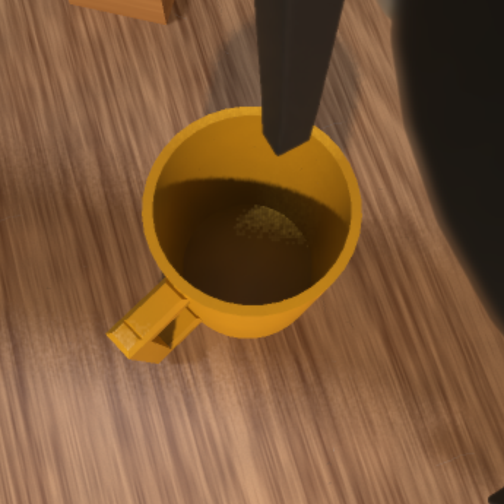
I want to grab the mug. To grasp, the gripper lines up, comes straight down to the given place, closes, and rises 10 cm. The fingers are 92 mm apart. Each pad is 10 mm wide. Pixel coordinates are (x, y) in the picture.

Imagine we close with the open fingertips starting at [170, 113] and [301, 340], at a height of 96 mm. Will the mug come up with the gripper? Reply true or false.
true
